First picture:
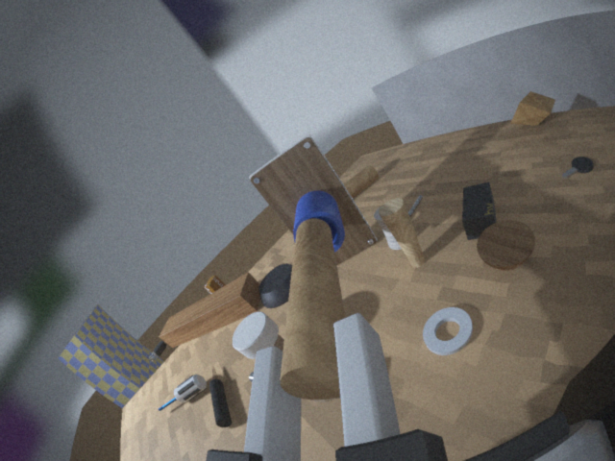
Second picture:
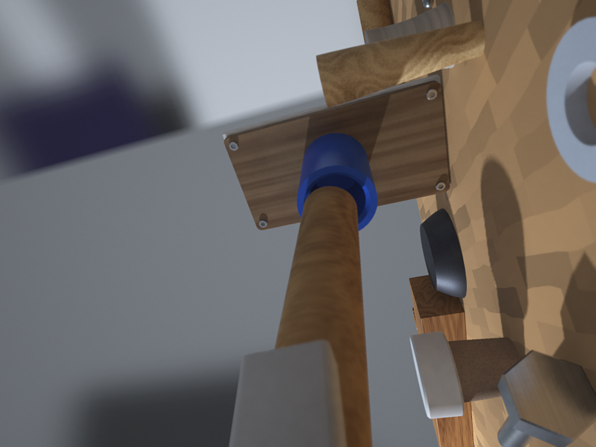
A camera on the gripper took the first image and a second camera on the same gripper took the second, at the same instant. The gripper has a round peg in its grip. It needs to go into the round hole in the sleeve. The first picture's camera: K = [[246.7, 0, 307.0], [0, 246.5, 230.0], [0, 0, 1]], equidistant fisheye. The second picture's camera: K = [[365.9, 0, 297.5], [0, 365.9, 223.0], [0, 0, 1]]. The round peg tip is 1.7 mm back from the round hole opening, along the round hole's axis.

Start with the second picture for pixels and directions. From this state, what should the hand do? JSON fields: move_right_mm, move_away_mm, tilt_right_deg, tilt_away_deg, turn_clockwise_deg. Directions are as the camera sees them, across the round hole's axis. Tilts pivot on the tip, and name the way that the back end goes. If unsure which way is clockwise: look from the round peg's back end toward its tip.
{"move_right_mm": 3.3, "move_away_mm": -3.0, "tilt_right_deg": 2, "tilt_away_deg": 1, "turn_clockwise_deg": 0}
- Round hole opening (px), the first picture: (319, 235)
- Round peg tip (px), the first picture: (313, 234)
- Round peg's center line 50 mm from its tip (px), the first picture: (314, 273)
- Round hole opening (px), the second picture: (336, 203)
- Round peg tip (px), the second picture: (330, 210)
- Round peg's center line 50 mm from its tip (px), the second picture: (325, 275)
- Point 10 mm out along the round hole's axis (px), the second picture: (337, 213)
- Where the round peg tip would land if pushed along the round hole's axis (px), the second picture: (330, 208)
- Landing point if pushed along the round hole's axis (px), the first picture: (313, 233)
